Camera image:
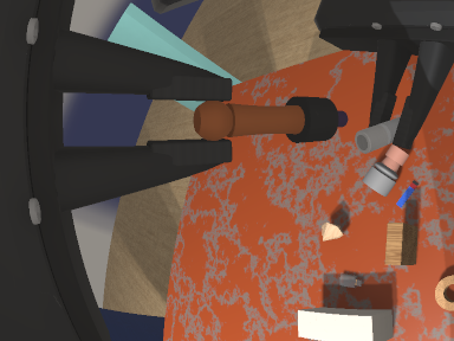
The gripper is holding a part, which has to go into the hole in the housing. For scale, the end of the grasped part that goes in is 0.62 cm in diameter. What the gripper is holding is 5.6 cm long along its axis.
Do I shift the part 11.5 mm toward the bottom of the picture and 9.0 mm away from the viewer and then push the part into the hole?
No. Tilt the part's tail end 10° toward the bottom of the picture and 12° away from the viewer, pivoting on its tip. Then make that move, and push it straight in.
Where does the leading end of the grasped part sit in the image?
(342, 118)
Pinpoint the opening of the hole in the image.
(362, 142)
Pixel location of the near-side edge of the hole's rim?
(367, 141)
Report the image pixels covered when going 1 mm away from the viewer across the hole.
1.4
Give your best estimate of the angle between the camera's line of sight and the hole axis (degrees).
52°
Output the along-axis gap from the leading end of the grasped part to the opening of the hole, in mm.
12.5 mm
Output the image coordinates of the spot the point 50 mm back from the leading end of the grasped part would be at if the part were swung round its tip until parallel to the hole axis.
(213, 156)
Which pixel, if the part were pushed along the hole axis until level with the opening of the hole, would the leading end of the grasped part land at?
(366, 111)
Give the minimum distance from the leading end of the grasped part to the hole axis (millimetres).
14.6 mm
